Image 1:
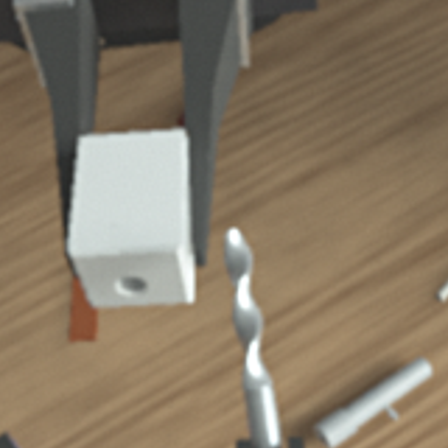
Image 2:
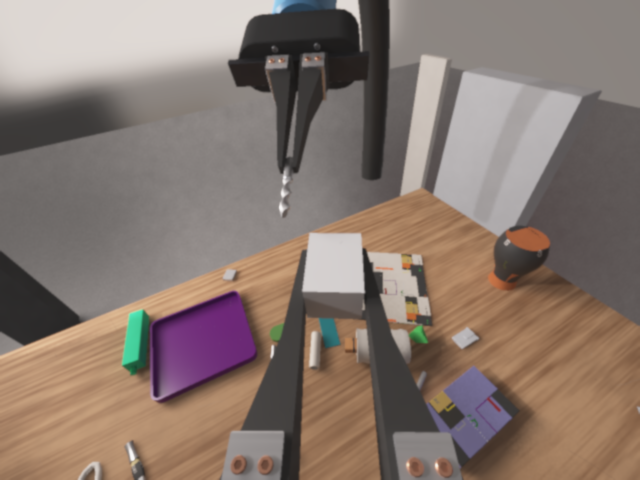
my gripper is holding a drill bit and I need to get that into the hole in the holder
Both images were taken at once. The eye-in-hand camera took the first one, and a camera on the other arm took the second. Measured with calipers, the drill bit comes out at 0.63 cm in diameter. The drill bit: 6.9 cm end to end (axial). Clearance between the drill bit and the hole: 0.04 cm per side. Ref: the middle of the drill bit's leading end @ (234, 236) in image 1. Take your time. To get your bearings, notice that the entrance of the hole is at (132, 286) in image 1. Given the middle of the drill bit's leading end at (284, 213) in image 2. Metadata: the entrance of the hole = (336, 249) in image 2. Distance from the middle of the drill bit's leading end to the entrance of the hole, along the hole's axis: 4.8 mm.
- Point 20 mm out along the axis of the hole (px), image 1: (128, 353)
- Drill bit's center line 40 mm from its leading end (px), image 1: (259, 400)
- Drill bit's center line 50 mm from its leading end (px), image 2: (288, 171)
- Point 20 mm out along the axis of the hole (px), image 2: (337, 226)
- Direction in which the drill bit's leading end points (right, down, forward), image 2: [0.04, 0.64, -0.77]
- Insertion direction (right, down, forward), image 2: [-0.06, 0.72, -0.69]
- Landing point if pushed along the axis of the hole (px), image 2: (283, 219)
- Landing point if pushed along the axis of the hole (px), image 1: (234, 220)

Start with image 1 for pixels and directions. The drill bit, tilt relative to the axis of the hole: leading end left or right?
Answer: Left

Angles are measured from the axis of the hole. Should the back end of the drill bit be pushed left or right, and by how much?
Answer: Left, 7.0°

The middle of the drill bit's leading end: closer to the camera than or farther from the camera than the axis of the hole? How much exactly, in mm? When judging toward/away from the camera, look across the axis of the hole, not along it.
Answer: Closer, 27.5 mm

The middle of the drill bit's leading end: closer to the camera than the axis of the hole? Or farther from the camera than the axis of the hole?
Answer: Closer

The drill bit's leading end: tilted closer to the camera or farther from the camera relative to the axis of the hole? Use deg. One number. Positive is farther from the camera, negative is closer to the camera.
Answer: -5.2

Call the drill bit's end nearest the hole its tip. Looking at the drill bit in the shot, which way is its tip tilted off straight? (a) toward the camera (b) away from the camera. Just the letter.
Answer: a

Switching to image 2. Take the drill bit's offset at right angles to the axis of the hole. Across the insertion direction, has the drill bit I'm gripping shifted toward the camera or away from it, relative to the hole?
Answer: It has shifted toward the camera.

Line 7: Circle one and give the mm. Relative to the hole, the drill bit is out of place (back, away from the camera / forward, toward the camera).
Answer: Forward, toward the camera, 19.0 mm
